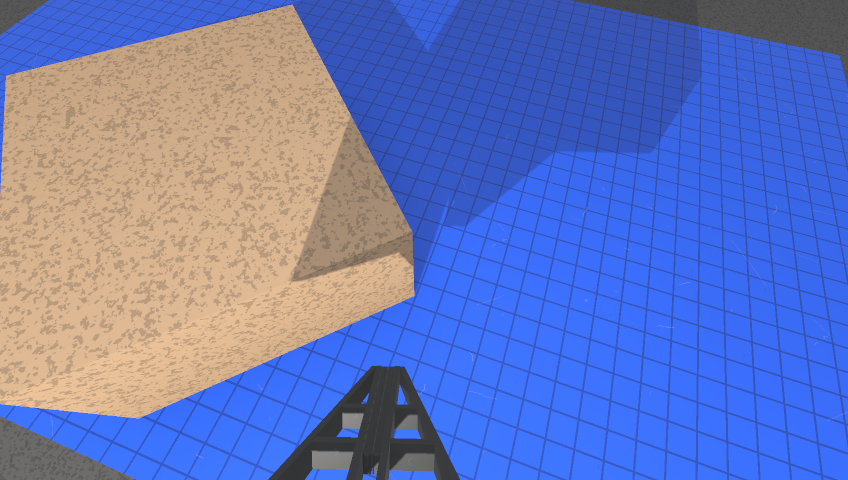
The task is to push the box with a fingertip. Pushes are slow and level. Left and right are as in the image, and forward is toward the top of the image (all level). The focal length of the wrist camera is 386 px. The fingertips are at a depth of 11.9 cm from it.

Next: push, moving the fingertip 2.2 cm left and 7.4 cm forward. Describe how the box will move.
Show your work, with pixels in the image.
The push goes from (388, 373) to (341, 178).
In the image, it goes mostly up.
The center of mass is at (222, 192). Projected to the push's height, it's at (200, 164).
The push's line passes right of the center of mass.
Pushing up, right of the center of mass, turns it counterclockwise.
Answer: It slides, and turns counterclockwise by about 15° (seen from above).
